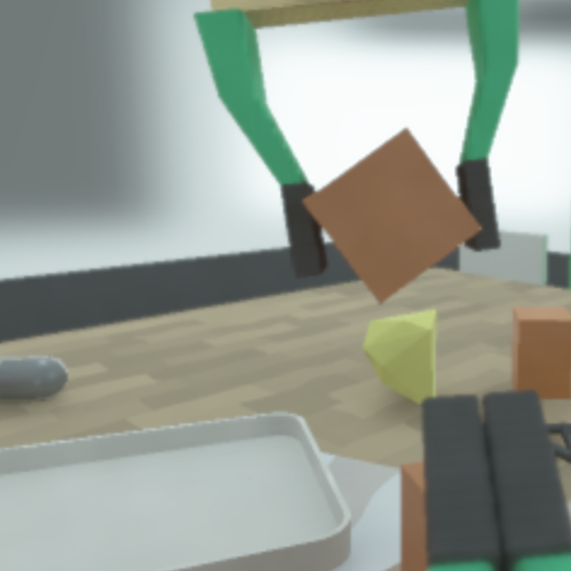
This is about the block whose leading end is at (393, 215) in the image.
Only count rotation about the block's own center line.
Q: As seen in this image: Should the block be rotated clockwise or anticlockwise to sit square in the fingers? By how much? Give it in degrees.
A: 28 deg clockwise
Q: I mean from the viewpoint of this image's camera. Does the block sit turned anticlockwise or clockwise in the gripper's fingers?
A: anticlockwise
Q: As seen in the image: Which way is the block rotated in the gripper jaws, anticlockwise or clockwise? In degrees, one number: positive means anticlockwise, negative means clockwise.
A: 28
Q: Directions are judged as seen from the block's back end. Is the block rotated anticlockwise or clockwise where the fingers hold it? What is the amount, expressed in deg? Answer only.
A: 28 deg clockwise
